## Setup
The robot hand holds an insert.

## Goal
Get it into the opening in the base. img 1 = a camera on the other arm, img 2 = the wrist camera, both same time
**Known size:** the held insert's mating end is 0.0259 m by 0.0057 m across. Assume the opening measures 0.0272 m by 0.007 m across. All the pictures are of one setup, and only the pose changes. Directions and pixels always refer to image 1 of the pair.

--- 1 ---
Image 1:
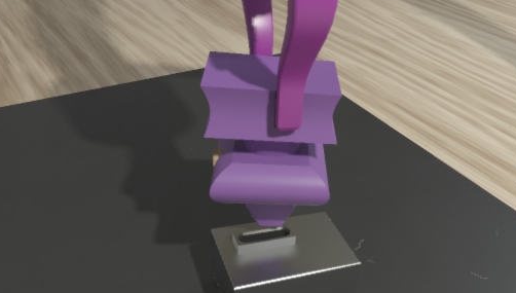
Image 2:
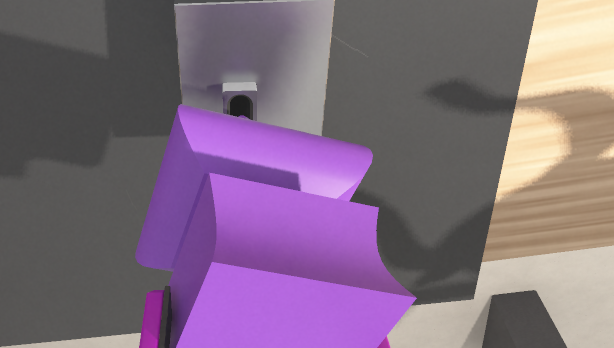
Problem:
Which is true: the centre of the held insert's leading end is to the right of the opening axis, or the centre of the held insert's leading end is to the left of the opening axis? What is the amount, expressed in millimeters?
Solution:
right, 3 mm
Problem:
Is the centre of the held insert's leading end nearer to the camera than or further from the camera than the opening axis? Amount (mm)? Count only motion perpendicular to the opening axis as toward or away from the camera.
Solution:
further, 2 mm
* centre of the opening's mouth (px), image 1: (264,234)

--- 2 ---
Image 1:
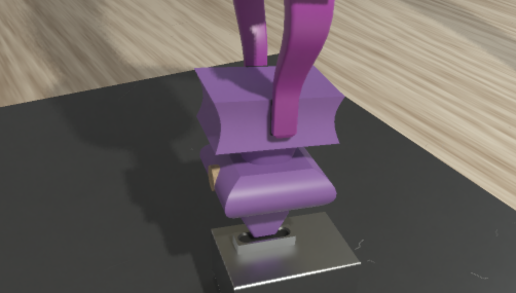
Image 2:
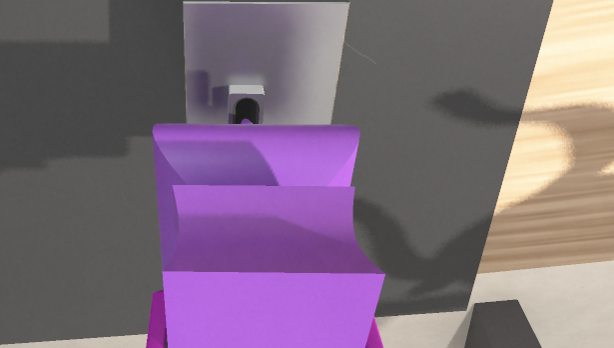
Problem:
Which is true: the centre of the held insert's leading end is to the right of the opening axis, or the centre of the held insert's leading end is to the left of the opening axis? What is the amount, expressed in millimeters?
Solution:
0 mm
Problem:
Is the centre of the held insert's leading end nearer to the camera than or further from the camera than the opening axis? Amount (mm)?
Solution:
0 mm
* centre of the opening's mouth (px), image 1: (264,234)

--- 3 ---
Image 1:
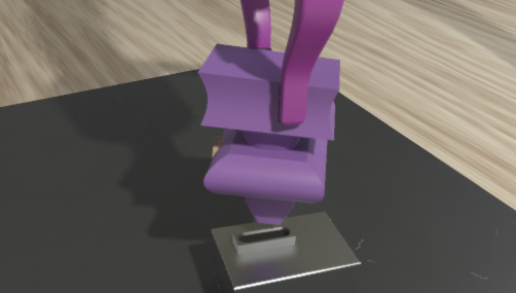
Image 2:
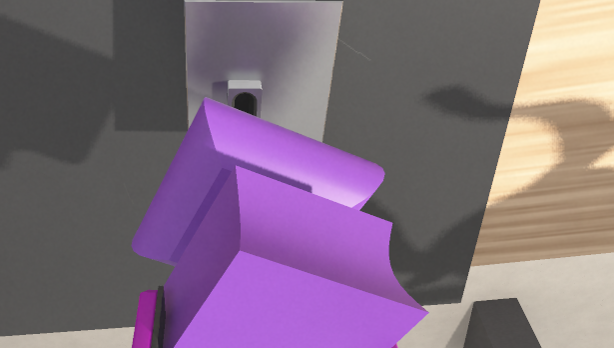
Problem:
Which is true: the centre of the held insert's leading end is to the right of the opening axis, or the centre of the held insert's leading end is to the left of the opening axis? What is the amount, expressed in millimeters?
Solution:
right, 2 mm
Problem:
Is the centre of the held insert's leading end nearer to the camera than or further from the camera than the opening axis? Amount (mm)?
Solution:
further, 1 mm
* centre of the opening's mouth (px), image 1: (264,234)

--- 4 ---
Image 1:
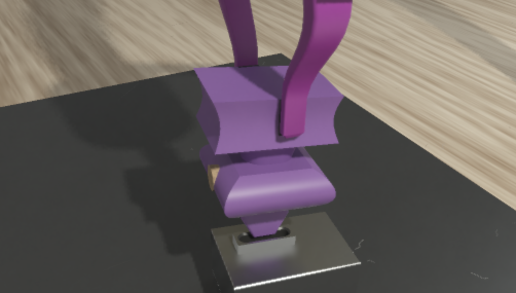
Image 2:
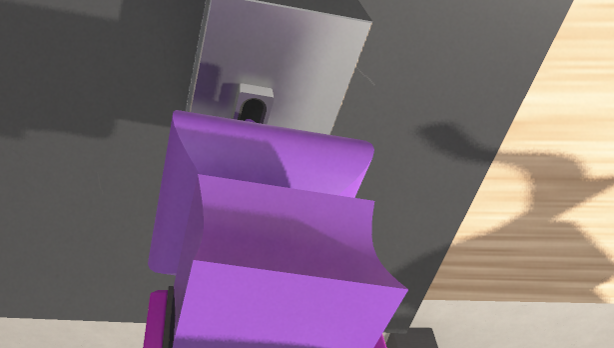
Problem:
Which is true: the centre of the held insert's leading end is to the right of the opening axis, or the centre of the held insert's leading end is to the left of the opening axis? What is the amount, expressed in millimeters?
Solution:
0 mm
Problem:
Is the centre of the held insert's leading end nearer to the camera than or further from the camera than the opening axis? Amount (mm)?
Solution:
0 mm
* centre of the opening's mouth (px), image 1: (264,234)

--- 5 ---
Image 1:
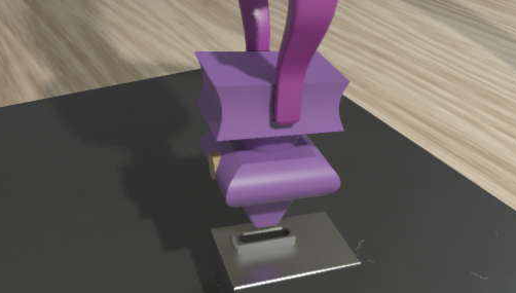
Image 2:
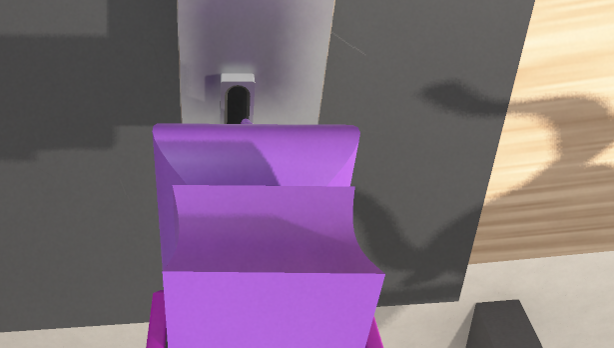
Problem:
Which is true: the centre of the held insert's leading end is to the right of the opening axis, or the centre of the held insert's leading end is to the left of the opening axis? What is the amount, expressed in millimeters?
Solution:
right, 1 mm
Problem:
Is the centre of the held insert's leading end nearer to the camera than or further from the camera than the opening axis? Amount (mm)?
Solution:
nearer, 3 mm
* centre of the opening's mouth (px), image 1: (264,234)

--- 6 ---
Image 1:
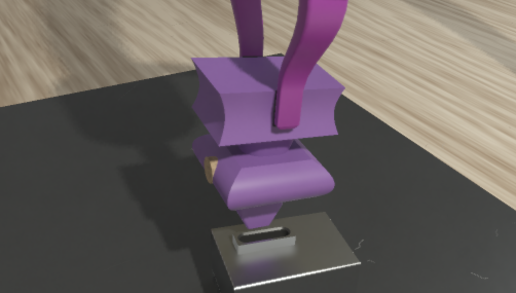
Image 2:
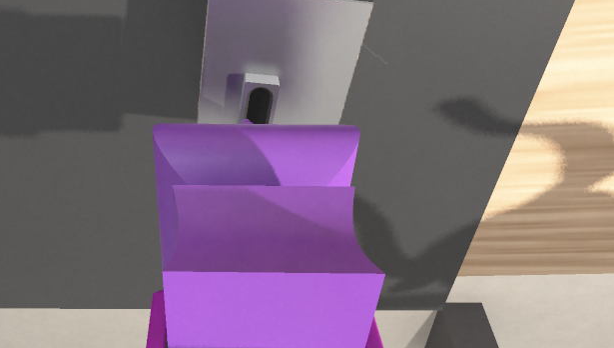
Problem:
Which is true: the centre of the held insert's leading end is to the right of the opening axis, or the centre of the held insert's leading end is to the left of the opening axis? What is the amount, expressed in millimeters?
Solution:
left, 4 mm
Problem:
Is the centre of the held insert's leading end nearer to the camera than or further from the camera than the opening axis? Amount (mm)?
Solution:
further, 3 mm
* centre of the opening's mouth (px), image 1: (264,234)
